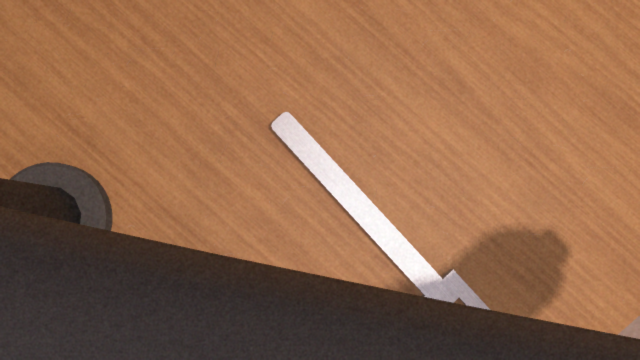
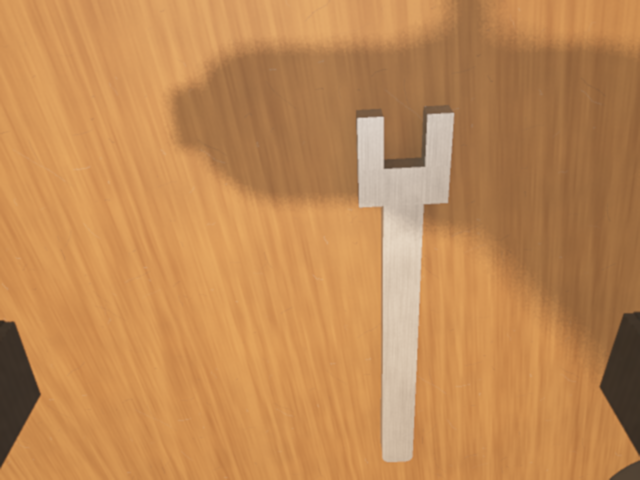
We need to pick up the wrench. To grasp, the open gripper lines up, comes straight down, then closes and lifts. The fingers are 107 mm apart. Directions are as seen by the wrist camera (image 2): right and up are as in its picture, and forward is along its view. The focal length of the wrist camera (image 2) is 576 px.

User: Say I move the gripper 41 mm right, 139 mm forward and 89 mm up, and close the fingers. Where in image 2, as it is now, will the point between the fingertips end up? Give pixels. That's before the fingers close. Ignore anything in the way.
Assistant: [415, 79]

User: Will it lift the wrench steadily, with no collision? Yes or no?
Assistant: No

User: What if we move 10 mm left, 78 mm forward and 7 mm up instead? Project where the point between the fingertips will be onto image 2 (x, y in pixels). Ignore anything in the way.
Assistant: [290, 283]

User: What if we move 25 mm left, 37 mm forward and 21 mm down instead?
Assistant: [220, 408]

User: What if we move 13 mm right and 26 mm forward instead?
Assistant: [375, 332]
